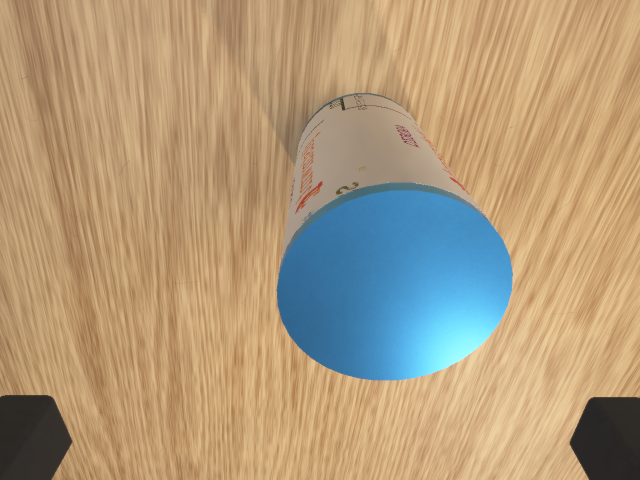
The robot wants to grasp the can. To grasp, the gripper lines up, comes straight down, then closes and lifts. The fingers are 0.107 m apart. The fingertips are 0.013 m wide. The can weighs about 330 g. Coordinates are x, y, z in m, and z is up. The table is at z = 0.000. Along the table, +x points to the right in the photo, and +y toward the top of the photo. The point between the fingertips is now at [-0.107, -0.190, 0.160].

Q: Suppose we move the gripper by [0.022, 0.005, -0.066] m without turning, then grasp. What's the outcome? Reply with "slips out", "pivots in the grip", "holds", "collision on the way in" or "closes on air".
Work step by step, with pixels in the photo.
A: Open fingertips: [226, 241] and [545, 242]
Their height above the table: 0.094 m
Way in: clear.
The fingers overlap it by 0.028 m from their tips.
Width at the pads: 0.065 m
Once gripped, the pads press on it head-on.
Weight: about 330 g
Center of mass: [371, 206], 0.003 m horizontally from the middle of where it's gripped
The pads can hold that.
Answer: holds

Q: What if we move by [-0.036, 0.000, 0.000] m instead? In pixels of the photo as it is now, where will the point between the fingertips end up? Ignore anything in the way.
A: [149, 419]
